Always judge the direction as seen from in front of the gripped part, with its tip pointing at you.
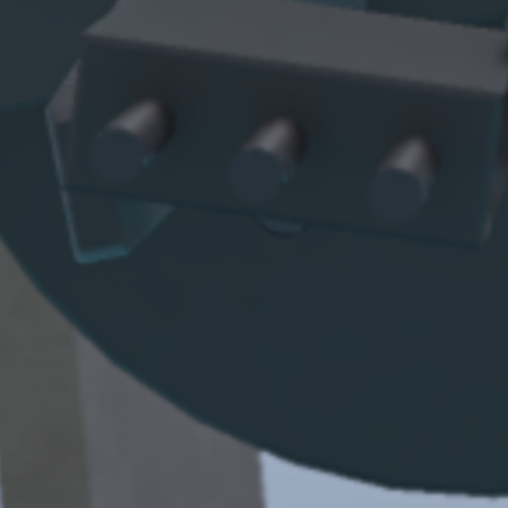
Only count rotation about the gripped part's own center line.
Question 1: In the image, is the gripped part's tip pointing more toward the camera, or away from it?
Toward

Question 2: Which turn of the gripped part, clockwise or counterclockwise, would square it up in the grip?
Counterclockwise
